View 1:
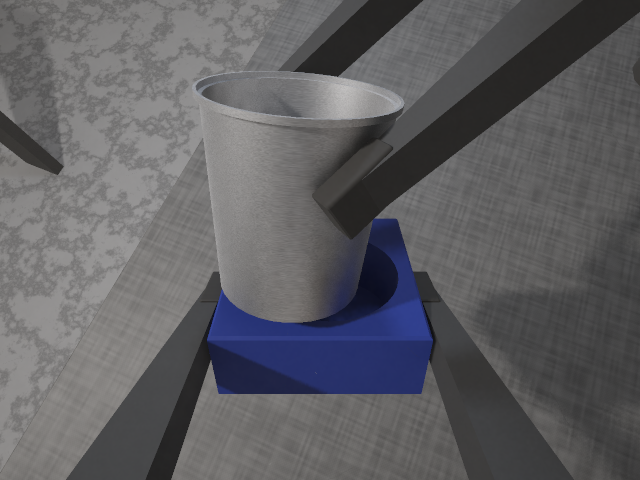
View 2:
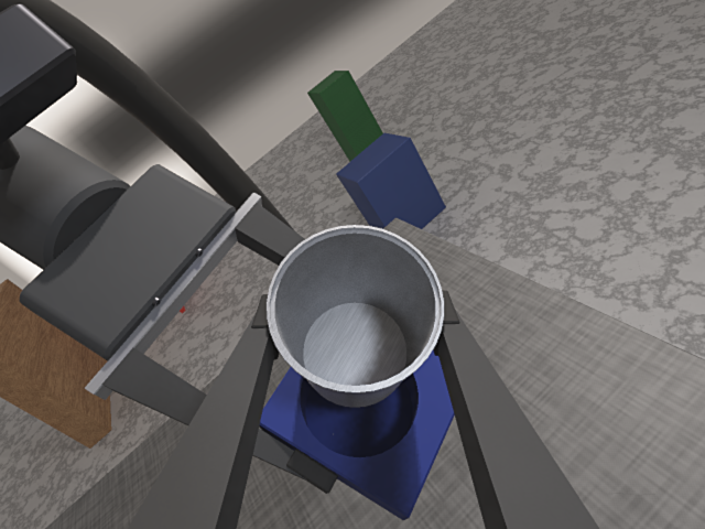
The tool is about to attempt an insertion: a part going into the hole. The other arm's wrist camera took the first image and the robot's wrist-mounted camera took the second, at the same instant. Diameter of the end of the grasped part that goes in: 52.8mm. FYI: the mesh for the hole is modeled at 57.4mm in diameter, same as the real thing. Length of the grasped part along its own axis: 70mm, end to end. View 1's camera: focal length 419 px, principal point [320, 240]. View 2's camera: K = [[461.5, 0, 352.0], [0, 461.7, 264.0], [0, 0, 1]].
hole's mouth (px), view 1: [329, 272]
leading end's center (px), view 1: [290, 276]
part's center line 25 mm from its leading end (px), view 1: [293, 219]
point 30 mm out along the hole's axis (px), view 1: [330, 209]
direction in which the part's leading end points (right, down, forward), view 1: [-0.08, 0.85, 0.51]
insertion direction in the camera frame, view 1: [0.00, 0.83, 0.56]
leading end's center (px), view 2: [355, 351]
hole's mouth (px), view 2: [359, 394]
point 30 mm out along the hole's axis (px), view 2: [359, 375]
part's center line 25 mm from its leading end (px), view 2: [355, 337]
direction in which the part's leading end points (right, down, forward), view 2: [0.00, 0.43, 0.90]
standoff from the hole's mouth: 6.7 mm
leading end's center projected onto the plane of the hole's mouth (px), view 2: [355, 356]
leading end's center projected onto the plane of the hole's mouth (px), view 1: [290, 289]
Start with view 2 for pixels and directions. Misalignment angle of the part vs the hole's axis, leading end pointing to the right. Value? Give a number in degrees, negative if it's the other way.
0
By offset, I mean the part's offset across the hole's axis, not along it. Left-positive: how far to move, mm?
-1.9 mm
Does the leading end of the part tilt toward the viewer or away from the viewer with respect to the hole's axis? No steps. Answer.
away
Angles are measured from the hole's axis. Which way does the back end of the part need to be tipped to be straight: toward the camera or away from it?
The back end needs to be tipped away from the camera.
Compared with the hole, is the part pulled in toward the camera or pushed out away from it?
Pushed out
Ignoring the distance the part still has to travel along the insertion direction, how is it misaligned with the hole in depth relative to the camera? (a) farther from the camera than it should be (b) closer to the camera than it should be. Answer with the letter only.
a
